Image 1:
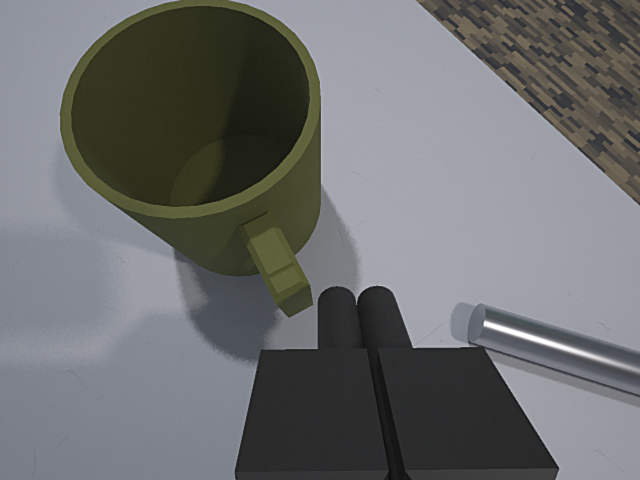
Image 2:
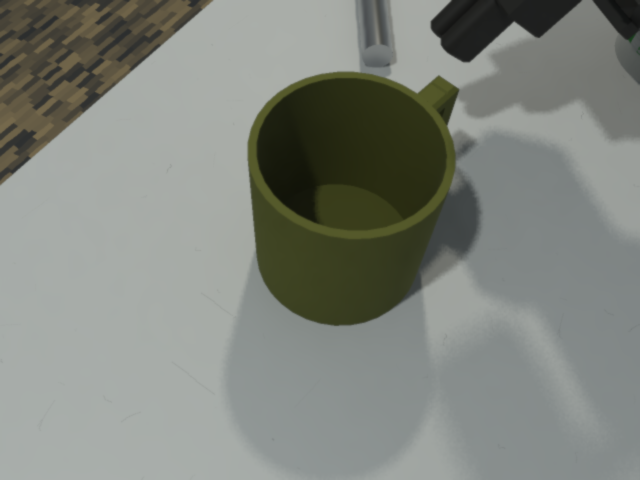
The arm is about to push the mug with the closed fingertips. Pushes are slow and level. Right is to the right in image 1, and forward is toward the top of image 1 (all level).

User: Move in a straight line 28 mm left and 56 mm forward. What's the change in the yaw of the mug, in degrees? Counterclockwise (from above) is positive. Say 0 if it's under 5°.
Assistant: 6
